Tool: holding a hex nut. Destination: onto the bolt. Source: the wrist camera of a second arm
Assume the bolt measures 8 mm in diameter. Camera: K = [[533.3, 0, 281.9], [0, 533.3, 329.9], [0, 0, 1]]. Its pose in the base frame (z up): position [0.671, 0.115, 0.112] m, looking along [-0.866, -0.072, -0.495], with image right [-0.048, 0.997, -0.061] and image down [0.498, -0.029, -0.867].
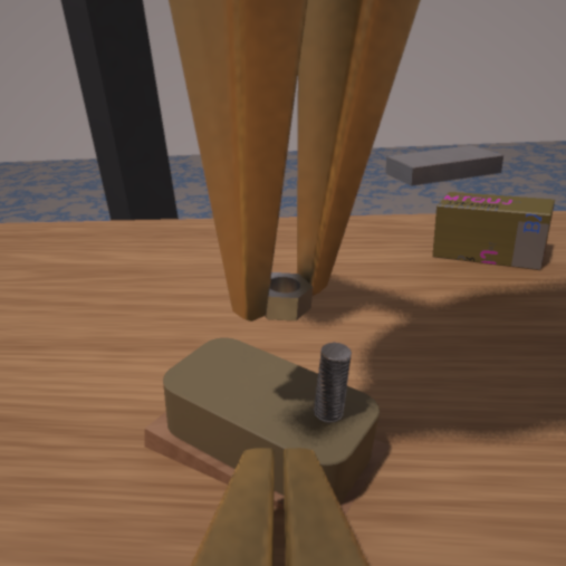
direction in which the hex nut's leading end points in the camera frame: [-0.05, 0.83, 0.55]
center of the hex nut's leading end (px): (282,307)

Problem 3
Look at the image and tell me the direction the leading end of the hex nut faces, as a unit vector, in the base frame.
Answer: [-0.06, -0.11, -0.99]

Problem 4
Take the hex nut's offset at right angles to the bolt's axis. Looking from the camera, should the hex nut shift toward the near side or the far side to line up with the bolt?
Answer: Near side

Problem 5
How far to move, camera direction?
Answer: 8 mm toward the camera.

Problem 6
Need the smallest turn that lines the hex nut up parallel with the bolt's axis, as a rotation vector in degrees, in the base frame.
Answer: [0, 0, 0]
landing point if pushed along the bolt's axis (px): (281,327)

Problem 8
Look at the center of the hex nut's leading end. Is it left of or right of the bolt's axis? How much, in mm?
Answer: left, 15 mm

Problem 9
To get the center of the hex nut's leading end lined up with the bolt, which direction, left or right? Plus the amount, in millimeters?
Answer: right, 15 mm

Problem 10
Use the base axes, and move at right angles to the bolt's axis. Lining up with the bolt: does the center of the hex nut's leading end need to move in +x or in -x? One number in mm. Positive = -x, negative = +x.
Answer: -9
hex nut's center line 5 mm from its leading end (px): (283,290)
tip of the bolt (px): (336,350)
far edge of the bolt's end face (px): (336,342)
